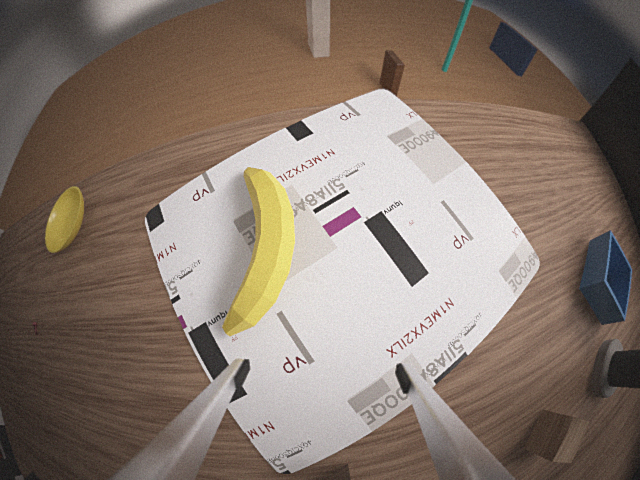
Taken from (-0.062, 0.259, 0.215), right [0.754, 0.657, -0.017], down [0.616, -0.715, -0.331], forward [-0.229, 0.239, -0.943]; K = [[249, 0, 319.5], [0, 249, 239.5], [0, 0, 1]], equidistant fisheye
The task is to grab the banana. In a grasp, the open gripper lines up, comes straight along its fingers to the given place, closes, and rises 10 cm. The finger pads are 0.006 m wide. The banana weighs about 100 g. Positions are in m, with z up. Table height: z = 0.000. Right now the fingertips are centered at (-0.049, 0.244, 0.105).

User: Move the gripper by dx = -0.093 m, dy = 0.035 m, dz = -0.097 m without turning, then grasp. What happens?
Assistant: It's held firmly, and lifts cleanly.

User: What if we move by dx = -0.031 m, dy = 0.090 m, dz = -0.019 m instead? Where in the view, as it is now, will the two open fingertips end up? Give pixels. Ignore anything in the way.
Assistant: (329, 201) and (432, 205)

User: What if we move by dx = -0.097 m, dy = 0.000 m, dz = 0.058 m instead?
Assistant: (72, 183) and (183, 165)

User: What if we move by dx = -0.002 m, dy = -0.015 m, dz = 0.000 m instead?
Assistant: (227, 381) and (370, 390)

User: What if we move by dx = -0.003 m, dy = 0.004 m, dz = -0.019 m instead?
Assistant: (260, 350) and (385, 353)

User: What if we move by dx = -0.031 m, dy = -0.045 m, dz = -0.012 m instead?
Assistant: (168, 370) and (280, 391)

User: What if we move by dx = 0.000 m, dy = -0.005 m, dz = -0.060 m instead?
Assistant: (271, 355) and (366, 359)

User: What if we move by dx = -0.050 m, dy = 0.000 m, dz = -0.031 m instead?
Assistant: (208, 296) and (312, 303)

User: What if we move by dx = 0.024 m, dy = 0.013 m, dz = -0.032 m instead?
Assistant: (313, 367) and (423, 363)
